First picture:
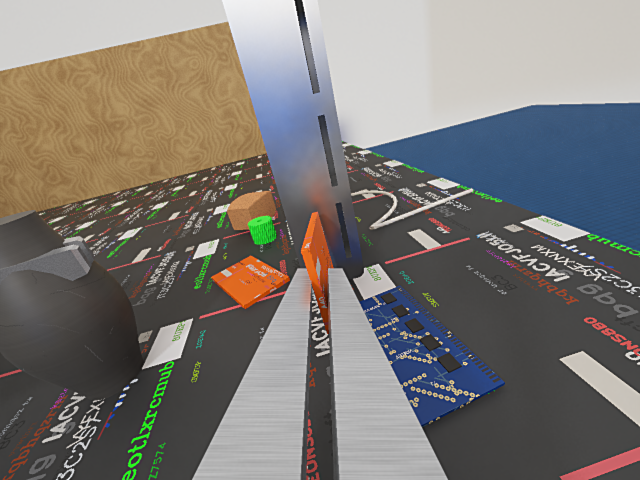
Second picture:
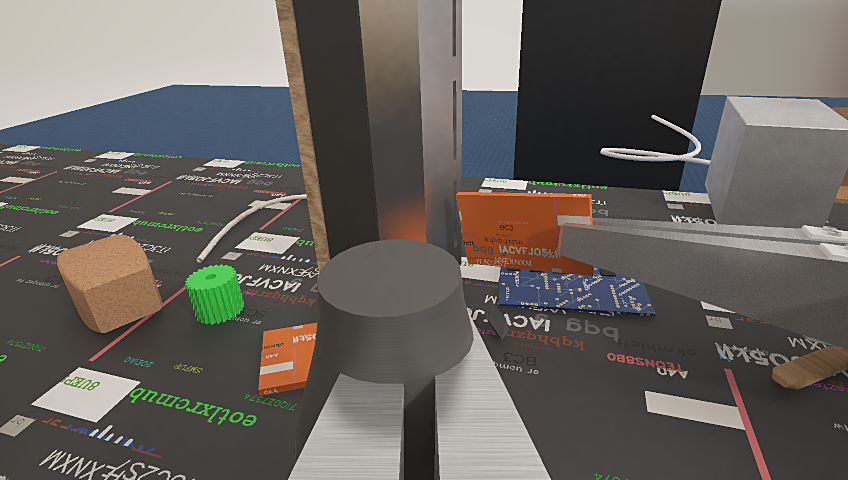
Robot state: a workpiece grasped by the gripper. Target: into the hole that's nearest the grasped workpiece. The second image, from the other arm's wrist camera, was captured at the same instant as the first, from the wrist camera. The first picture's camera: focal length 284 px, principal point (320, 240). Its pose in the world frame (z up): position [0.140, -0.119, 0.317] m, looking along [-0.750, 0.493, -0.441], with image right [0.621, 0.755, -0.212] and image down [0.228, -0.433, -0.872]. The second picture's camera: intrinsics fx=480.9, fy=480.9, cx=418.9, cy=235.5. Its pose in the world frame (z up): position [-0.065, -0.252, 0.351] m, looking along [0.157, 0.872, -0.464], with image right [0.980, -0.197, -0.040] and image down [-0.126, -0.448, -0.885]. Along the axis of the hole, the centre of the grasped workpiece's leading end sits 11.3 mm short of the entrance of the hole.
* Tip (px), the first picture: (323, 242)
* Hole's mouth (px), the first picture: (343, 231)
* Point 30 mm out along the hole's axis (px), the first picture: (347, 252)
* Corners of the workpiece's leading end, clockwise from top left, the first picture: (312, 213), (317, 211), (334, 270), (328, 271)
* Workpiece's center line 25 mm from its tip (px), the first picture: (322, 256)
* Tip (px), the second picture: (463, 228)
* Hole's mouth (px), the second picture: (455, 215)
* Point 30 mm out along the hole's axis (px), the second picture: (504, 224)
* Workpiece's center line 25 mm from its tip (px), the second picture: (506, 231)
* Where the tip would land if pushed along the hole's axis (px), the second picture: (444, 225)
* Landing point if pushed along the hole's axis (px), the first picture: (323, 235)
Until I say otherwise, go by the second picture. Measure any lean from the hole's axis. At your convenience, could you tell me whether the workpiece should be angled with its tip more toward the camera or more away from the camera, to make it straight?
Toward
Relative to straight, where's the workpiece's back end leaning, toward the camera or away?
It's leaning toward the camera.
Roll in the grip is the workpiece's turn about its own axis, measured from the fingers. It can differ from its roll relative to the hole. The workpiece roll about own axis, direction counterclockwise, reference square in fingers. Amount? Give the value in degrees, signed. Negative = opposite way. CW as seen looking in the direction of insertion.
15
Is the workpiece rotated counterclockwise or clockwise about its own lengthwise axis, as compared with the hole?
Counterclockwise
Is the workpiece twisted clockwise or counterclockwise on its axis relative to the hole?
Counterclockwise
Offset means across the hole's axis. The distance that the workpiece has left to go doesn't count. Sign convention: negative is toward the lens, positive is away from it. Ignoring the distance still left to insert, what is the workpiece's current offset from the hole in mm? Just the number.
-13.0
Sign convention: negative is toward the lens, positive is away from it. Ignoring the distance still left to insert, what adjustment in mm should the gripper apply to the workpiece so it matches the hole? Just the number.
13.0
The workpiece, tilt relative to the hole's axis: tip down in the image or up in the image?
Down
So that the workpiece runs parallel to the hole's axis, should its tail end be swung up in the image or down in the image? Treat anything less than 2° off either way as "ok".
Down
